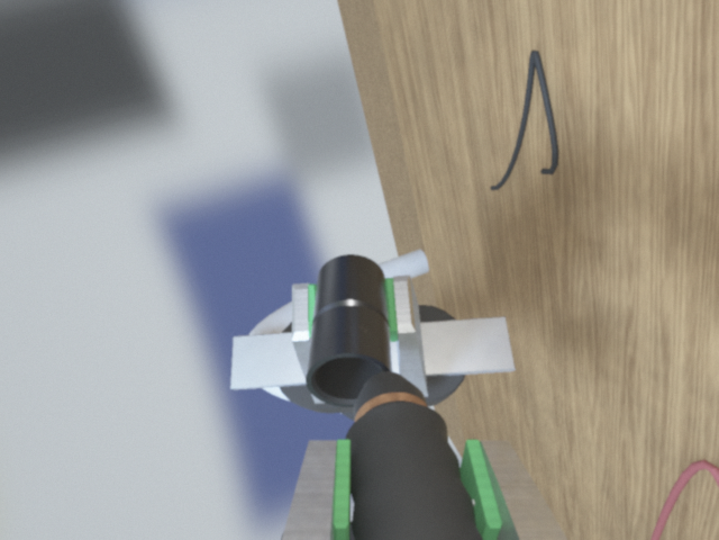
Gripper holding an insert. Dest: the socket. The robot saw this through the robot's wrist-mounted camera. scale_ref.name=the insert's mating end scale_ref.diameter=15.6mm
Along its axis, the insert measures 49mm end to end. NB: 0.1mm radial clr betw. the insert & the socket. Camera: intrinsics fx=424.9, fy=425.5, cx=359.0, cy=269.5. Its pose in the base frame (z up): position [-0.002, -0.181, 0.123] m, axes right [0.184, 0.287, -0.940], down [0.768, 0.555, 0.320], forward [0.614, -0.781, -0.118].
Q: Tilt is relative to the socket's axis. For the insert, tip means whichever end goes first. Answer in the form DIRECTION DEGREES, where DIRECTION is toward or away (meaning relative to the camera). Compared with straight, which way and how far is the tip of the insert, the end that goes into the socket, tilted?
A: away 8.7

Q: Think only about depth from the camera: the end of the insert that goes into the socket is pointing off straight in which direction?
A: Away from the camera

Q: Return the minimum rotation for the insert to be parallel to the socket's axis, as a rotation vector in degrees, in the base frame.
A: [7, 2, -7]

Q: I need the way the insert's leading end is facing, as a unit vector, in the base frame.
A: [0.13, -0.98, -0.16]

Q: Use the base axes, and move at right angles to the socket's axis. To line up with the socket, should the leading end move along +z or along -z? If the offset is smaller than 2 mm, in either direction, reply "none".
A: +z

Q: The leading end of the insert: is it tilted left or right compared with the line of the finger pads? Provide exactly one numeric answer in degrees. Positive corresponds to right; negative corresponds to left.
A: -5.7

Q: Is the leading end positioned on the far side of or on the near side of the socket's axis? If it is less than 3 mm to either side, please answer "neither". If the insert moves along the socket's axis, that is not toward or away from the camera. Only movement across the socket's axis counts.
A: neither

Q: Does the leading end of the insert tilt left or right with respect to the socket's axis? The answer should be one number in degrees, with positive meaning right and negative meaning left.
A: -6.0

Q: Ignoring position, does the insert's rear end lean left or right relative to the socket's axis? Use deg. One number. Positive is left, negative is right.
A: -6.0
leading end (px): [385, 387]
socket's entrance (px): [349, 382]
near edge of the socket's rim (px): [348, 359]
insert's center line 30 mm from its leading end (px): [413, 522]
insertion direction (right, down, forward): [0.00, -0.62, 0.78]
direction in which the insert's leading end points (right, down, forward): [-0.10, -0.49, 0.86]
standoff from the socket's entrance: 2.1 mm
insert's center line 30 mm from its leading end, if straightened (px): [394, 536]
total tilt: 10.5 degrees
